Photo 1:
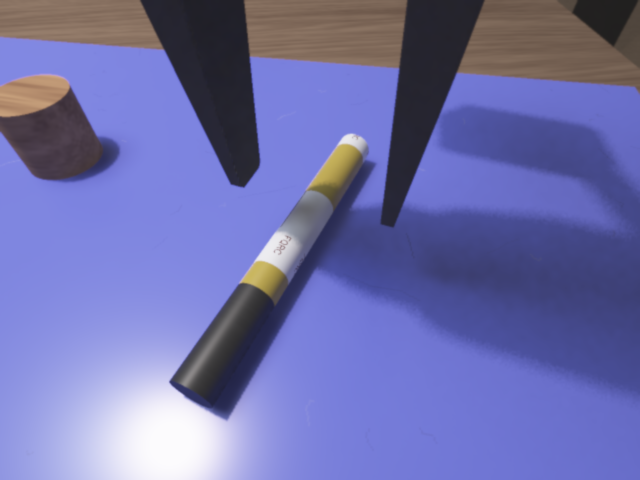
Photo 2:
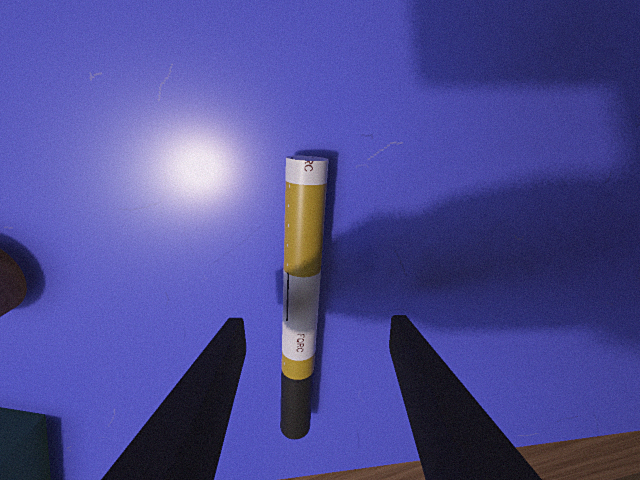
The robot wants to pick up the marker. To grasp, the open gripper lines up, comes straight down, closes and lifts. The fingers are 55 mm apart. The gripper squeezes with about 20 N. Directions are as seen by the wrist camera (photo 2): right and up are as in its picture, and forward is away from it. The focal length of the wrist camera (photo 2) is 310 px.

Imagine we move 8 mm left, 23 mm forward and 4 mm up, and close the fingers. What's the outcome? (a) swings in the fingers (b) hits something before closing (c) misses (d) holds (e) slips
d

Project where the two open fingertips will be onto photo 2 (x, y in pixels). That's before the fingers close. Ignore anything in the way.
(239, 309) and (360, 307)

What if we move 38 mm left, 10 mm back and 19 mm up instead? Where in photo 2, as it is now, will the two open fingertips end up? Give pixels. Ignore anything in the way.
(129, 286) and (288, 283)
